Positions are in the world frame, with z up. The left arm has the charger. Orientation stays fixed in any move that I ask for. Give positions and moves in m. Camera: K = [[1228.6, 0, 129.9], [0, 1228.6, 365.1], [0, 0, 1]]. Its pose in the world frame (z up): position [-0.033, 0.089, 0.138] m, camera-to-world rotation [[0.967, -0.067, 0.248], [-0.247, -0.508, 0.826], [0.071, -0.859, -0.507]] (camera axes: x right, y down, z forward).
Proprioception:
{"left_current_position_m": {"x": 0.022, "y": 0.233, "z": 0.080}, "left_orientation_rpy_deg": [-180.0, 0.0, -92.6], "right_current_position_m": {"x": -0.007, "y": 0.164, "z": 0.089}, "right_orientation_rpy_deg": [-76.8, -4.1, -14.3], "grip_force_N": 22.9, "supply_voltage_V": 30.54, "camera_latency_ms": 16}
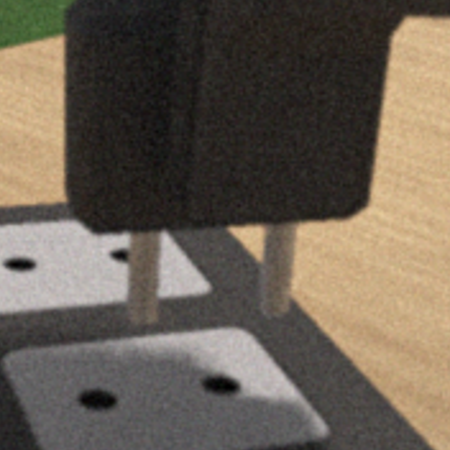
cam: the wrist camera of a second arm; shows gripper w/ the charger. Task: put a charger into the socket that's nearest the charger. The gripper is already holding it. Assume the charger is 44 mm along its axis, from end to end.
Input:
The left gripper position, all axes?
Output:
{"x": 0.022, "y": 0.233, "z": 0.080}

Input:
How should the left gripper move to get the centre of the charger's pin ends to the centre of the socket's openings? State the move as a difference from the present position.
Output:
{"x": -0.006, "y": 0.000, "z": -0.012}

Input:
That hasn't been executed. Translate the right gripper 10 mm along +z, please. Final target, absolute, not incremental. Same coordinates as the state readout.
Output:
{"x": -0.007, "y": 0.164, "z": 0.099}
